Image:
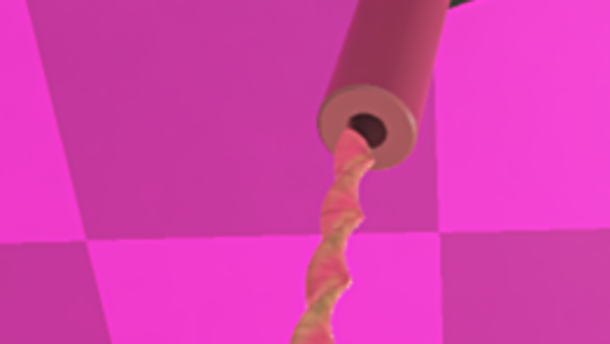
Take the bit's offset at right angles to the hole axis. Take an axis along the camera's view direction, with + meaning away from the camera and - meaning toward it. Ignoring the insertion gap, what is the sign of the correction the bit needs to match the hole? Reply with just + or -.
+
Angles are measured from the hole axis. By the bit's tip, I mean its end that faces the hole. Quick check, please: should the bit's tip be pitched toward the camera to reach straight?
Yes
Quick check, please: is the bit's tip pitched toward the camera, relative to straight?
No
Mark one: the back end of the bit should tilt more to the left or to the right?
left
